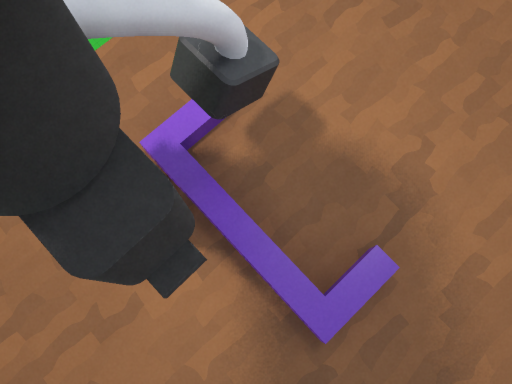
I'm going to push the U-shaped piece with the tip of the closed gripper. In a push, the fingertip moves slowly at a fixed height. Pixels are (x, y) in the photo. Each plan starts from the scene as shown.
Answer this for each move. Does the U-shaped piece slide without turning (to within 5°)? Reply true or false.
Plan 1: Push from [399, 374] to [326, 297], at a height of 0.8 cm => true
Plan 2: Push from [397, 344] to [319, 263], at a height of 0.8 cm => true
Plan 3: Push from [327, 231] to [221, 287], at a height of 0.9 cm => false
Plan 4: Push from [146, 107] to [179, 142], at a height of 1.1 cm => true
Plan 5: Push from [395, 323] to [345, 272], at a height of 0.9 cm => true
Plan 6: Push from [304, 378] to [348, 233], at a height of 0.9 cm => false
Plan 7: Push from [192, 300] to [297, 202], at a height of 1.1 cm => false
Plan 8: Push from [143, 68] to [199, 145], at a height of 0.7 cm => true
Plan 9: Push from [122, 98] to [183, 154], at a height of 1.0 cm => true
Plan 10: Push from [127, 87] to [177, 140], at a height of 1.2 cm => true
